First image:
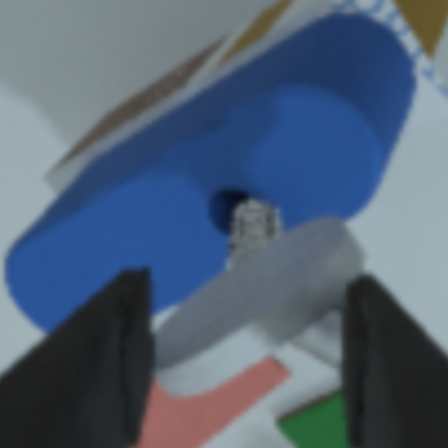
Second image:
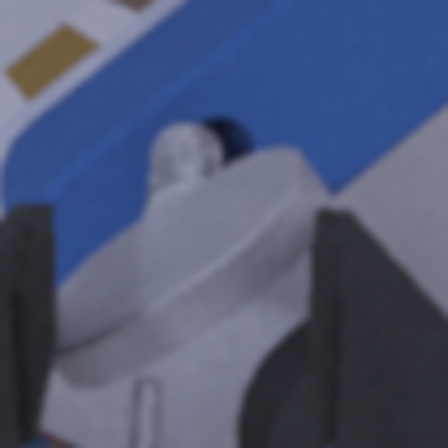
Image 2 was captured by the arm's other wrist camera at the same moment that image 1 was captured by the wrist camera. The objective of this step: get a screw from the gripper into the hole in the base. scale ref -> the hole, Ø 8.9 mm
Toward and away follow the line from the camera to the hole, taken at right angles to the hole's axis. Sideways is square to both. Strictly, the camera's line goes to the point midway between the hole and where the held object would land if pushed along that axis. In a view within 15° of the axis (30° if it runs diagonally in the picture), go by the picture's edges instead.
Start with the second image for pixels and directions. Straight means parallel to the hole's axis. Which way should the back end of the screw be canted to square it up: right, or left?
It should be canted right.
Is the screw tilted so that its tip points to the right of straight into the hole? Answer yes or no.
yes
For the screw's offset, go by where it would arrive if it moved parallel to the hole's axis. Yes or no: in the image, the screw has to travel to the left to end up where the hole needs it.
No
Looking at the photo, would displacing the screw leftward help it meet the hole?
No
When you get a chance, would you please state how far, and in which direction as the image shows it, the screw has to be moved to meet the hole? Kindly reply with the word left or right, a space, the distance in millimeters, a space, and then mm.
right 4.0 mm
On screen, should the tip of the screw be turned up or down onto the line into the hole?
down
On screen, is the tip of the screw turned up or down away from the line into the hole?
up
